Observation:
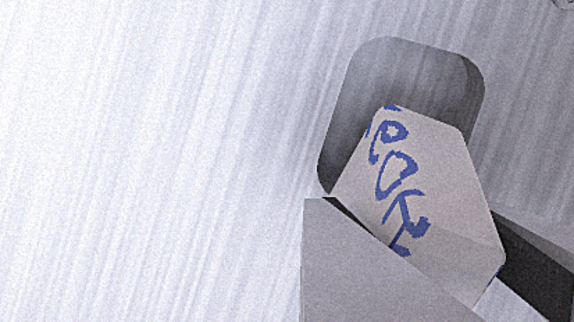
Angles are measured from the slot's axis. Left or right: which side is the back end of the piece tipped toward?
Left
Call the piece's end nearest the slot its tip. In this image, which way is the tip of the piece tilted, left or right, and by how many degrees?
Right, 2 degrees
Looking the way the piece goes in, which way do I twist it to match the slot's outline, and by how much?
Counterclockwise, 6°
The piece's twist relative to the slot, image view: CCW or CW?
CW
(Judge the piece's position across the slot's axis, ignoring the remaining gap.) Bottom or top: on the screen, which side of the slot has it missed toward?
bottom
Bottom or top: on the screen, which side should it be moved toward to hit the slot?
top
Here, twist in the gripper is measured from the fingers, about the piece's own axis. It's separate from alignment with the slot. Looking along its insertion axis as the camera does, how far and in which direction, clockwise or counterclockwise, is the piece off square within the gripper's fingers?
It's 16° clockwise off square in the fingers.
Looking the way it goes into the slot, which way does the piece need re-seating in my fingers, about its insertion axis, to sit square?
Counterclockwise
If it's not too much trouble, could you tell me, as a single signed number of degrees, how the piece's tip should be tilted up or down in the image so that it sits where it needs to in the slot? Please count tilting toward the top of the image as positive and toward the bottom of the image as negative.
-17°
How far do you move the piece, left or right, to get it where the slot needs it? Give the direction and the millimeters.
1 mm right
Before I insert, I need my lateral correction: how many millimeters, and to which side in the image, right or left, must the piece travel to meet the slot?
1 mm, right
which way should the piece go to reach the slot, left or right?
right
